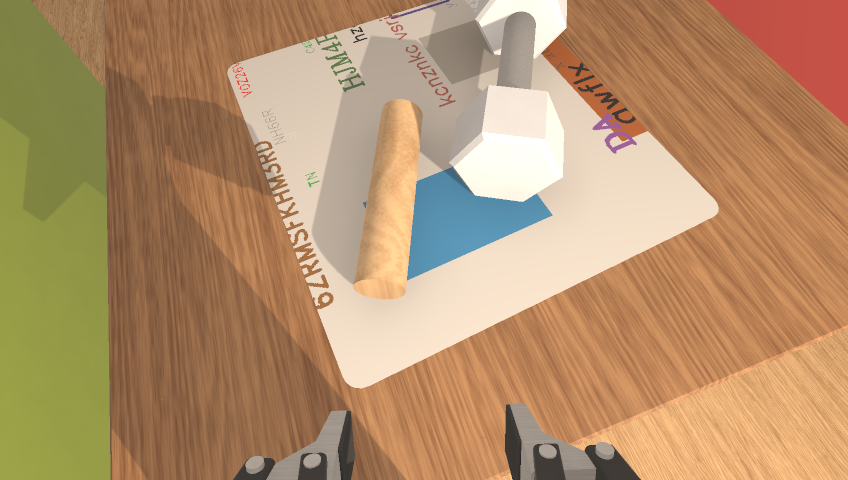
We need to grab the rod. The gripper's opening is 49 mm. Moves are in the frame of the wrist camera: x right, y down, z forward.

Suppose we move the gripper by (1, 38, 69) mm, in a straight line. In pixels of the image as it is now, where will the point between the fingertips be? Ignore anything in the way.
(429, 445)

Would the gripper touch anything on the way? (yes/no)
no

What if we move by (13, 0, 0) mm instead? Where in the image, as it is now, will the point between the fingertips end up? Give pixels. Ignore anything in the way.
(469, 430)

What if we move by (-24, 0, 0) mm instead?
(354, 430)
